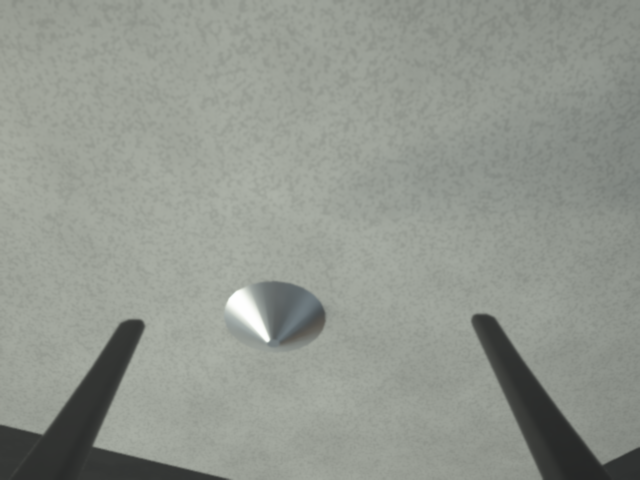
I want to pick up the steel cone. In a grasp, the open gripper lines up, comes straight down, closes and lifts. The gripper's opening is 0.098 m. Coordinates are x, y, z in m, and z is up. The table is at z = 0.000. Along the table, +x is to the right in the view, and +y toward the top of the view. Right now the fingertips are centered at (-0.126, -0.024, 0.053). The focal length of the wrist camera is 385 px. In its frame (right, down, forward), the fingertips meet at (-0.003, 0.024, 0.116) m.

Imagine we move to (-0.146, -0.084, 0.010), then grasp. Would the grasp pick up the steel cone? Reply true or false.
false

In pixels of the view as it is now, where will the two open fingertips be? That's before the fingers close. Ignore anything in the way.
(168, 344) and (372, 340)

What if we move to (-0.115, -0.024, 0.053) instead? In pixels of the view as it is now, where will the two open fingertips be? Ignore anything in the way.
(182, 323) and (507, 317)

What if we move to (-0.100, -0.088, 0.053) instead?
(255, 435) and (501, 429)

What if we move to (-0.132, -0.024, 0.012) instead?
(165, 244) and (419, 242)

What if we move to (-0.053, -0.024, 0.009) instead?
(370, 236) and (613, 234)
